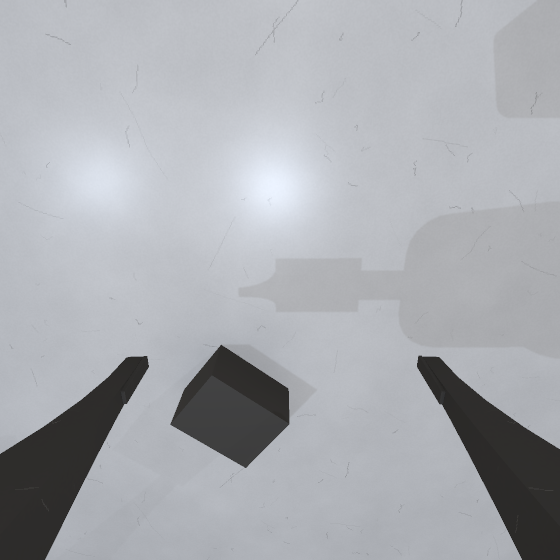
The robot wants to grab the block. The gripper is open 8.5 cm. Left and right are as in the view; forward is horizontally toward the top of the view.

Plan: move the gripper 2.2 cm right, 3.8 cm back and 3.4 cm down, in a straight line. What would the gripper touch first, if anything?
The block
